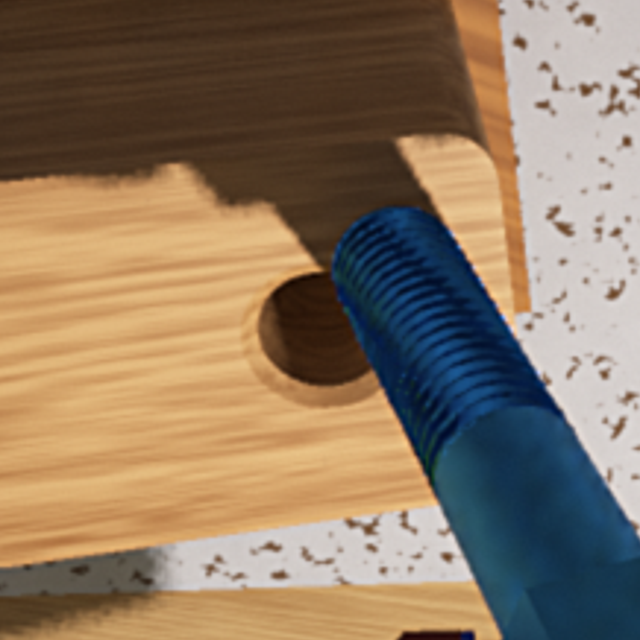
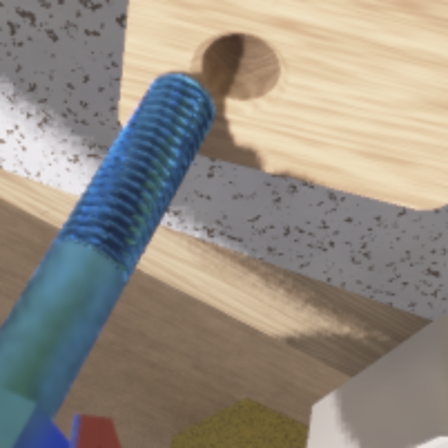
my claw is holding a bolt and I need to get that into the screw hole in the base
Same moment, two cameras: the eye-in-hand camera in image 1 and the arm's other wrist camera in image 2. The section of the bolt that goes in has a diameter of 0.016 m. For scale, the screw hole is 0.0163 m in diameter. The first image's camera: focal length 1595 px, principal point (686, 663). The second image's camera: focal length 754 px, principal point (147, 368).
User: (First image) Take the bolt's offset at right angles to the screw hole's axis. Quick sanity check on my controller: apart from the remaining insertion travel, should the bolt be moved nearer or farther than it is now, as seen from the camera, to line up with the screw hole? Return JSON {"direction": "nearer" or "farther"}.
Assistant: {"direction": "farther"}
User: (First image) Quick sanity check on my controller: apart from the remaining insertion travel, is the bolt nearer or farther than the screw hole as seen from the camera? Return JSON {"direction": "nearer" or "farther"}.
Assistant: {"direction": "nearer"}
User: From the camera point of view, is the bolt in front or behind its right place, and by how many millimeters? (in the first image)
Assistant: In front, 10.4 mm
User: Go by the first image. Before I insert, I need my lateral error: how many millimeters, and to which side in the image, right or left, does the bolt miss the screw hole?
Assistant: 9.3 mm, right
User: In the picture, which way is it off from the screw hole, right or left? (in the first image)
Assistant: right
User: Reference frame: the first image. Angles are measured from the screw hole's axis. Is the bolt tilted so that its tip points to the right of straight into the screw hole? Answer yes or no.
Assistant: no
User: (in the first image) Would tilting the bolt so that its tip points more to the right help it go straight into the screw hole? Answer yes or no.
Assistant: yes
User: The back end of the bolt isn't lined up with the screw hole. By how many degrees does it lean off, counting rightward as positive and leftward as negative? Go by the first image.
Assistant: +10°
